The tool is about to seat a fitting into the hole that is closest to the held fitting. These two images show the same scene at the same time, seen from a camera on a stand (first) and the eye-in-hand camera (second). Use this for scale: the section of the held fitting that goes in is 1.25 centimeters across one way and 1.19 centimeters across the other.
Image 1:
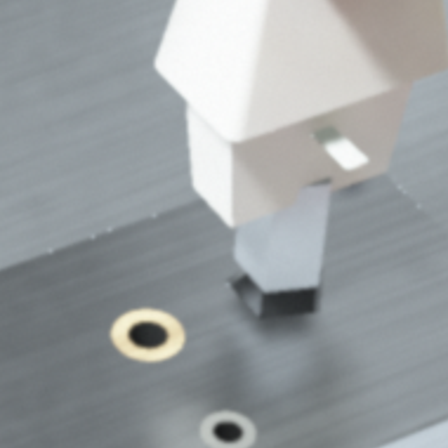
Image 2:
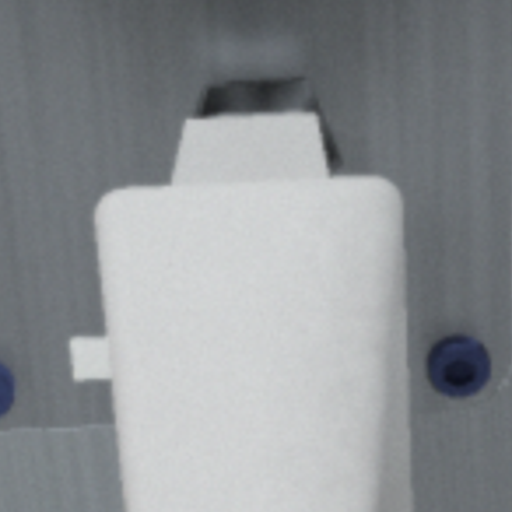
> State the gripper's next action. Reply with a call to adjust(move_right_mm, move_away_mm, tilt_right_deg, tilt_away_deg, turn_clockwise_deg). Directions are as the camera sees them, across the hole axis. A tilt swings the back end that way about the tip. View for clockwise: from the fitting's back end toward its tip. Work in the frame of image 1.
adjust(0.0, 0.0, 0, 0, 0)
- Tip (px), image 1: (280, 265)
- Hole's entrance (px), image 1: (278, 286)
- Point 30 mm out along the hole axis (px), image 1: (296, 122)
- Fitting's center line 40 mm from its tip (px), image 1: (305, 36)
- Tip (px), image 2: (259, 167)
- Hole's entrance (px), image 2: (259, 144)
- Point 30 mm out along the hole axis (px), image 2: (261, 330)
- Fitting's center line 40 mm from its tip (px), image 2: (261, 445)
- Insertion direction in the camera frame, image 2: [0.00, -0.43, 0.91]
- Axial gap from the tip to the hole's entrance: 4 mm
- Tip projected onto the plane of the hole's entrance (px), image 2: (258, 144)
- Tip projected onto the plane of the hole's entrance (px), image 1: (278, 286)
